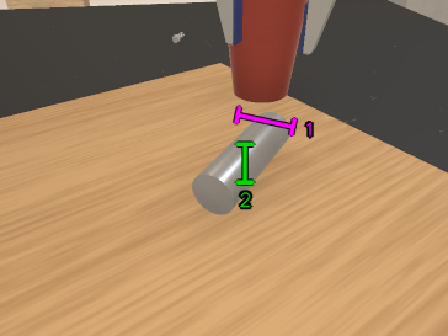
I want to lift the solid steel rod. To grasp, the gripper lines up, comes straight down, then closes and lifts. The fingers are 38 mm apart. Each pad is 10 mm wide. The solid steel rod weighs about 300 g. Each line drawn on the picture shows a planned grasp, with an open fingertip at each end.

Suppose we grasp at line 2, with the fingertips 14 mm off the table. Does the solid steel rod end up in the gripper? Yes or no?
No
